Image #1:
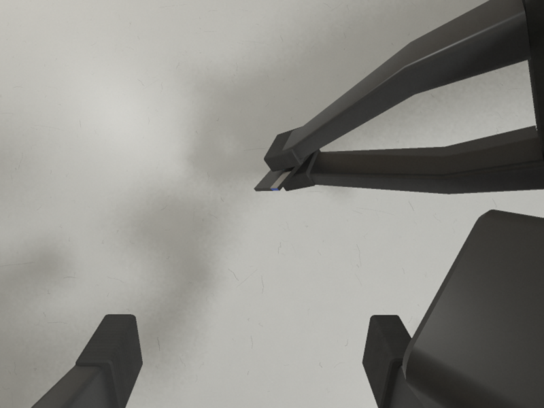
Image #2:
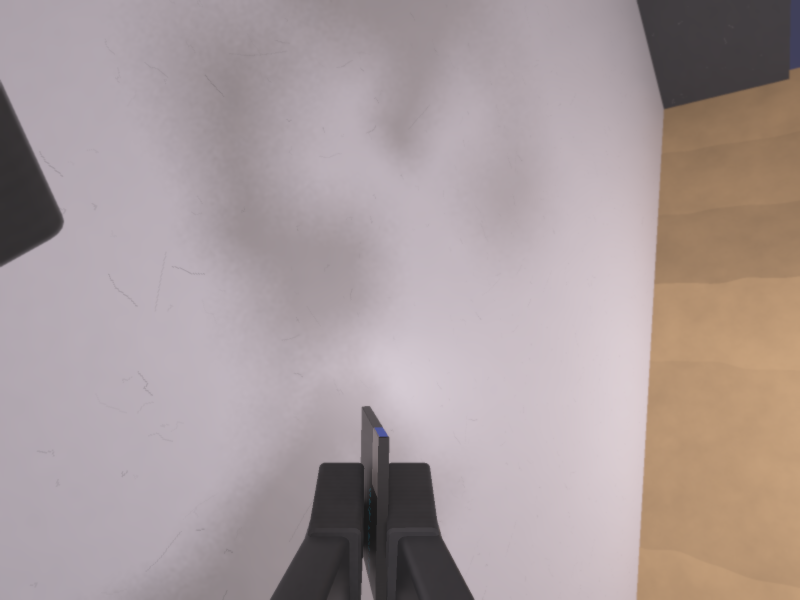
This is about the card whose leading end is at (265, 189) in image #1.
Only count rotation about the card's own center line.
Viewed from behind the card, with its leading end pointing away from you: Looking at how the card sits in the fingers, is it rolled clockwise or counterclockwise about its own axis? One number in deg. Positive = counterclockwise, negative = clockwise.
-9

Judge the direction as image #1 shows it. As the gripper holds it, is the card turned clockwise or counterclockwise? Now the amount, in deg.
9° counterclockwise
